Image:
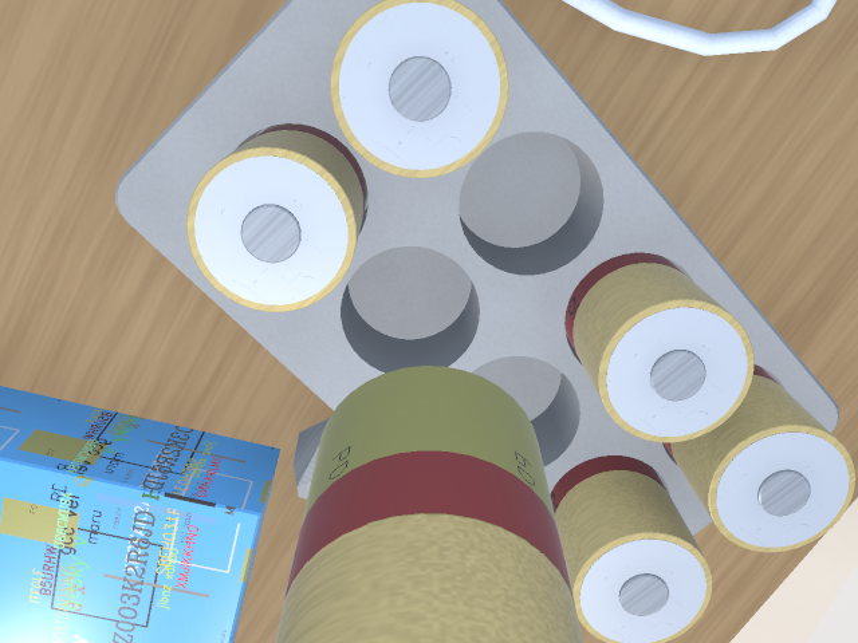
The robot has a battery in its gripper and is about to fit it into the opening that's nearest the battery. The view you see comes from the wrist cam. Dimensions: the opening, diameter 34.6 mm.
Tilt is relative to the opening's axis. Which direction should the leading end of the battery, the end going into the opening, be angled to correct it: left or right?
left
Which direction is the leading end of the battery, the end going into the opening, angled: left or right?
right
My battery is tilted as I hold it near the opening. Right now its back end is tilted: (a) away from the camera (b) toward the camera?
a
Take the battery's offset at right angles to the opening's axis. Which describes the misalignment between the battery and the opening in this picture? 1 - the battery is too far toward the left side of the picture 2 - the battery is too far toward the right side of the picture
2
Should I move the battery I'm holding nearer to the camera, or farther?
I should move it farther.
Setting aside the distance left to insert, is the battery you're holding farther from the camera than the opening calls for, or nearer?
Nearer
